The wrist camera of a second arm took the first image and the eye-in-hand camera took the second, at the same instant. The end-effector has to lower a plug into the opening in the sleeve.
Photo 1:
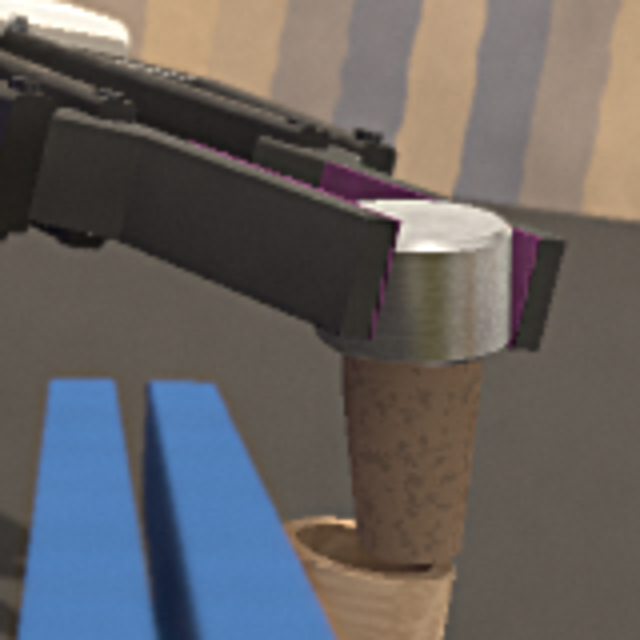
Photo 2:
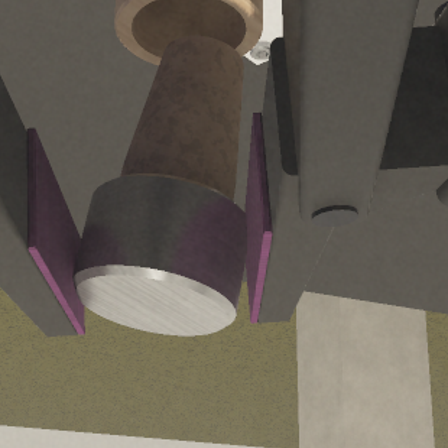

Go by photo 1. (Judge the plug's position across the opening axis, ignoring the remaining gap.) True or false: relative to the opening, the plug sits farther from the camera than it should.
False
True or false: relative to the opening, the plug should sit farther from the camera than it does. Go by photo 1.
True
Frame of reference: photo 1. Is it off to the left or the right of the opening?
right
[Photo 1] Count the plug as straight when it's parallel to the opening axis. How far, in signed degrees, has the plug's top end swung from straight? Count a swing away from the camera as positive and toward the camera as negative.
-5°
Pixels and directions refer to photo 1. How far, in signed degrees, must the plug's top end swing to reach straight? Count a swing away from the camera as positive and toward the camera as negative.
+5°
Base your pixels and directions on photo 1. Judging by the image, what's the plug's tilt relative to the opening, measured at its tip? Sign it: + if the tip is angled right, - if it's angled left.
9°
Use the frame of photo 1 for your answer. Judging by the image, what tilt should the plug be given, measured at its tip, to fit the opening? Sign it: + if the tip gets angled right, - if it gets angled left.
-9°
